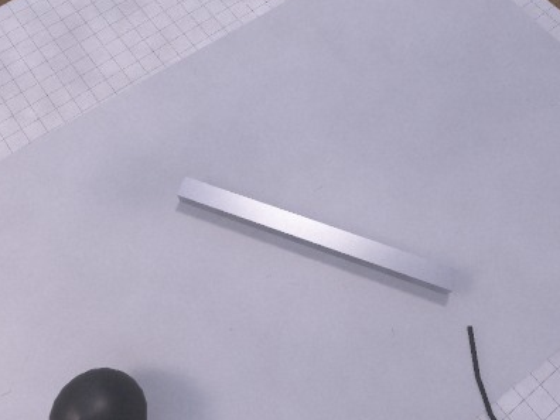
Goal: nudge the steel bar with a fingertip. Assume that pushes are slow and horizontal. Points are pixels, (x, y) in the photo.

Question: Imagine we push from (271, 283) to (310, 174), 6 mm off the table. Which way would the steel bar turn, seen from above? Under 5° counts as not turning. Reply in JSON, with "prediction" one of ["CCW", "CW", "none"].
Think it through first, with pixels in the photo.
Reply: In the photo, it goes mostly up.
The center of mass is at (311, 234).
The push's line passes left of the center of mass.
Pushing up, left of the center of mass, turns it clockwise.
Answer: {"prediction": "CW"}
